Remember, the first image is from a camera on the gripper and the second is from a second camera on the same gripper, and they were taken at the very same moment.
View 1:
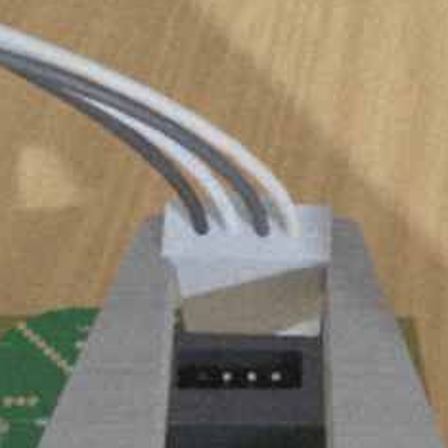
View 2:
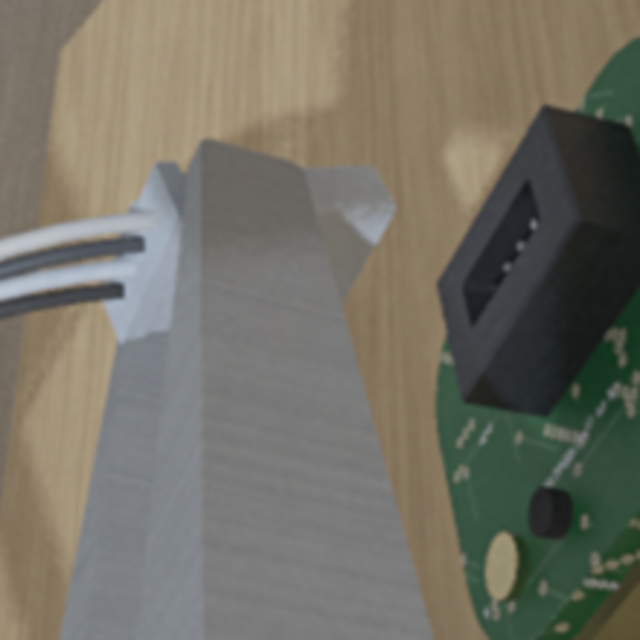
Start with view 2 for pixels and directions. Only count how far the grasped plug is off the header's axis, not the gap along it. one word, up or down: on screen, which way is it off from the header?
down

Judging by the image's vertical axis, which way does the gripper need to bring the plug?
Up

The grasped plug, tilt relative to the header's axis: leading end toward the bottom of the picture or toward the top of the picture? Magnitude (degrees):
up, 13°

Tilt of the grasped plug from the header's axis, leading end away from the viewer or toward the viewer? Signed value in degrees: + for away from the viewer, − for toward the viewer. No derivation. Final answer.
13

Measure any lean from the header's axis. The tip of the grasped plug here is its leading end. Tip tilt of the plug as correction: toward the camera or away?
As correction, the tip should be tilted 13° toward the camera.

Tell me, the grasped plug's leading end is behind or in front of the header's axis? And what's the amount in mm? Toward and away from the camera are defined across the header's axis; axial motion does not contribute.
in front, 4.7 mm

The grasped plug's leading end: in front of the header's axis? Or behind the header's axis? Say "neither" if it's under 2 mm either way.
in front

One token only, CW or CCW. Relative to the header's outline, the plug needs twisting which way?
CCW
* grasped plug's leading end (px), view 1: (253, 311)
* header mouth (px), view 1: (239, 369)
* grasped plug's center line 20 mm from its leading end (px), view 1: (248, 237)
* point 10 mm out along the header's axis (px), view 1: (238, 316)
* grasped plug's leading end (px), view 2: (355, 241)
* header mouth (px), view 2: (499, 254)
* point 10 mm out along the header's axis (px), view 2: (404, 234)
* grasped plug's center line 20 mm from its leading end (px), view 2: (155, 254)
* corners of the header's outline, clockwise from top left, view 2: (528, 175), (541, 219), (471, 330), (461, 285)
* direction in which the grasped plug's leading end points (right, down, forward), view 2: [0.86, -0.02, 0.50]
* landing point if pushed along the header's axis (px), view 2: (517, 275)
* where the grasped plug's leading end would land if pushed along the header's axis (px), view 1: (253, 399)
